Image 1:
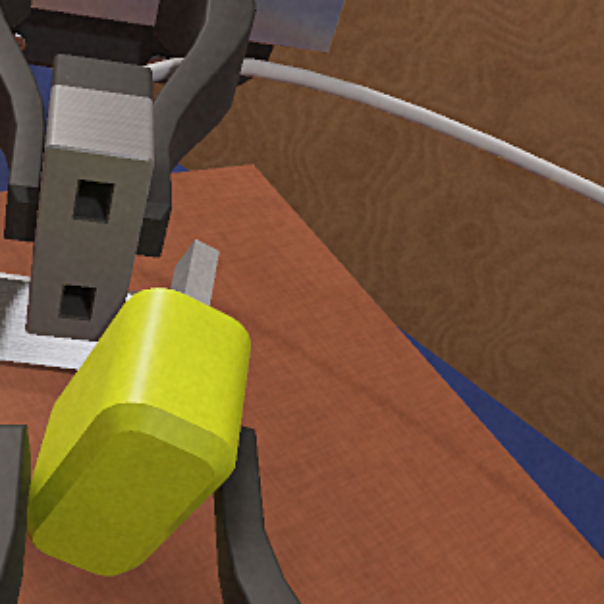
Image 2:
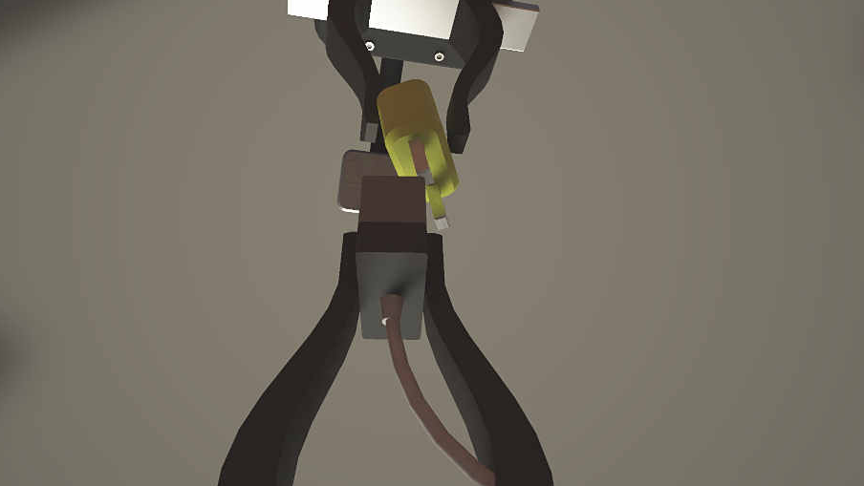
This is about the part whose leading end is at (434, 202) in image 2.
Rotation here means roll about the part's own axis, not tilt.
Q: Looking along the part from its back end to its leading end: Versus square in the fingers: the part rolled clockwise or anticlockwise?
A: clockwise
